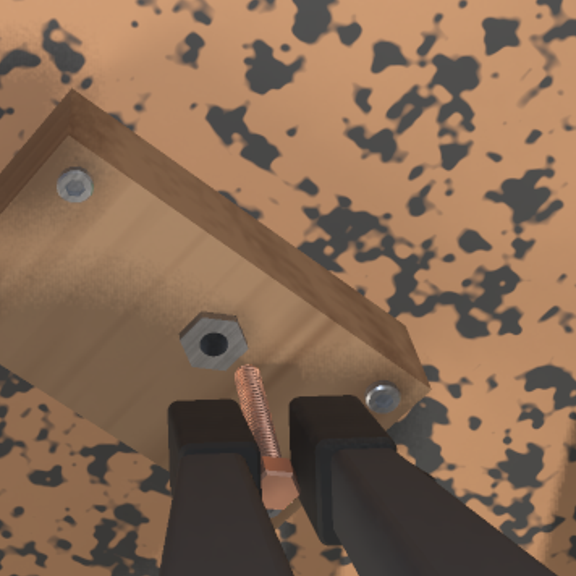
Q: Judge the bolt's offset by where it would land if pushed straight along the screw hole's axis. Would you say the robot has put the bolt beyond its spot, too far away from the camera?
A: Yes

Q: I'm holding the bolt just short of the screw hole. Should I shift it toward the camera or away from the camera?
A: I should shift it toward the camera.

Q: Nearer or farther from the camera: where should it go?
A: nearer

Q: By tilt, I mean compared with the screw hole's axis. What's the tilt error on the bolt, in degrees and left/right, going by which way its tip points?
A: 2° left

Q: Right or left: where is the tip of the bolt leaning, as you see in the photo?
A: left

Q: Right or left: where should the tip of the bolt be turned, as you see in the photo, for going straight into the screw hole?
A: right

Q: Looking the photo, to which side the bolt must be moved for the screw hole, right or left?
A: Left
